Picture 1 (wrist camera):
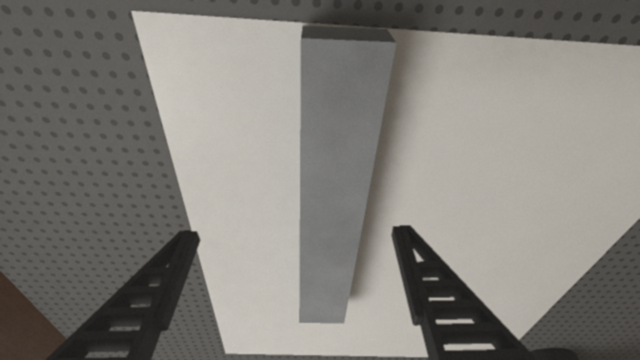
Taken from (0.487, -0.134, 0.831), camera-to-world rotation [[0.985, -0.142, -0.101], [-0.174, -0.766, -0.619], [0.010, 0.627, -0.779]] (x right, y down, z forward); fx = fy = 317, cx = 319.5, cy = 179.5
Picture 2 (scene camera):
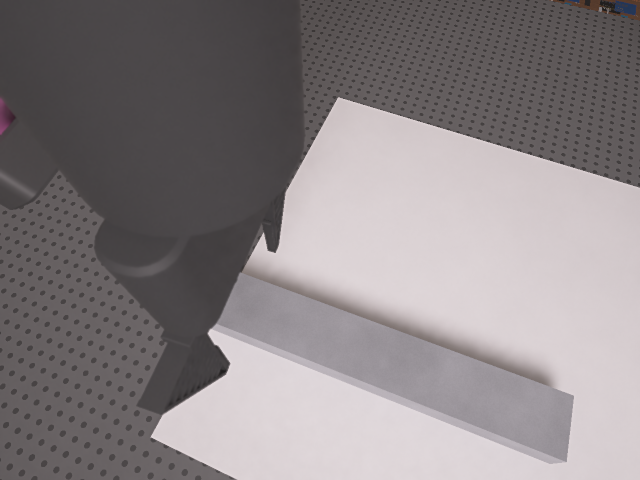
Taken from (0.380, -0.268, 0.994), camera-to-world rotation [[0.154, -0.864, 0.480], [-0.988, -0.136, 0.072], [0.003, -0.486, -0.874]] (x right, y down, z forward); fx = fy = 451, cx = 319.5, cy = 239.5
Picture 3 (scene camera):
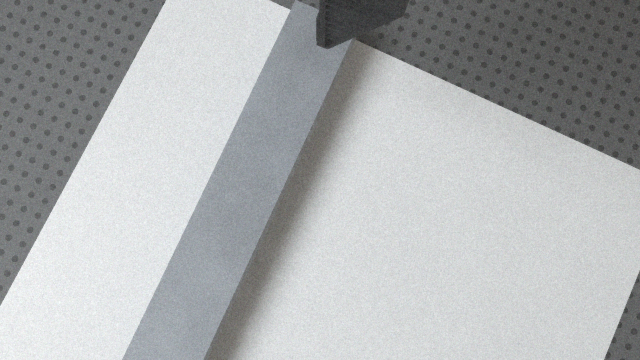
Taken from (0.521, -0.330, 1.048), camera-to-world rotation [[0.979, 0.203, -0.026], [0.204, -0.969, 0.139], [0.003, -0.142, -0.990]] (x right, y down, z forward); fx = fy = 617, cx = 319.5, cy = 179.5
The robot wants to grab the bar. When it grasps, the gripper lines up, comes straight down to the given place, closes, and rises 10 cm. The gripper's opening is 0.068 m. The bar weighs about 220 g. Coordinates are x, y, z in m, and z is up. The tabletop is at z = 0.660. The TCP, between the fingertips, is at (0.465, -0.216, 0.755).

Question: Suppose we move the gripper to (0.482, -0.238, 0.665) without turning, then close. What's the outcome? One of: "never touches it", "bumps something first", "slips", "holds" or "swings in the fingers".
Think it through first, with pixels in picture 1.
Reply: Open fingertips: (283, 142) and (394, 139)
Their height above the table: 0.005 m
Way in: clear.
The fingers overlap it by 0.018 m from their tips.
Width at the pads: 0.042 m
Once gripped, the pads press on it about 5° from head-on.
Weight: about 220 g
Center of mass: (329, 220), 0.063 m horizontally from the middle of where it's gripped
The pads can hold that.
Answer: holds

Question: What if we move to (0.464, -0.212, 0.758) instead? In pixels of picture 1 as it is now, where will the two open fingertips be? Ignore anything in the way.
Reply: (189, 233) and (391, 229)

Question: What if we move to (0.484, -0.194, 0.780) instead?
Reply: (206, 244) and (487, 237)

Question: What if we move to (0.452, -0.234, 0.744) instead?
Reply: (197, 246) and (359, 242)

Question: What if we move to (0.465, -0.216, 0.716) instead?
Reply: (224, 168) and (375, 164)

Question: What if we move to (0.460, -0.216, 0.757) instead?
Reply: (184, 240) and (378, 235)

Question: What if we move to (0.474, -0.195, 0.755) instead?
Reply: (201, 186) and (421, 180)

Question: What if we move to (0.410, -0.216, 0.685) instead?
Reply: (141, 148) and (266, 145)

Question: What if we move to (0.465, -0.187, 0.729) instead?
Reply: (187, 127) and (375, 122)
